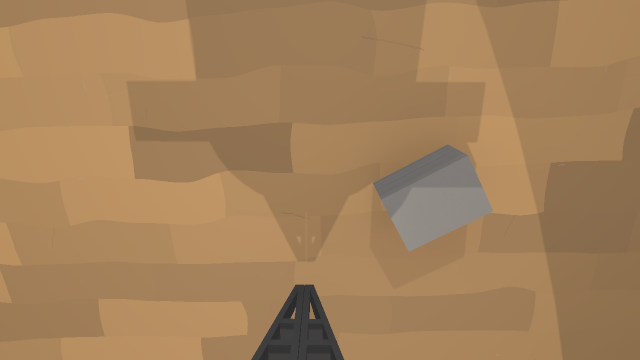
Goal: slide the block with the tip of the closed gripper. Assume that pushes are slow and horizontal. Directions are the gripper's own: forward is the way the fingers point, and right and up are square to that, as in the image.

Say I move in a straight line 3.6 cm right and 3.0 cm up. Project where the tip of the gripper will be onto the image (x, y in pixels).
(401, 220)

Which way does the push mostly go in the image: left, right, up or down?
right

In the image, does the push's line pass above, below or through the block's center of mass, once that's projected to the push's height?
Through it

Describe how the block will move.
It slides along with almost no turn.
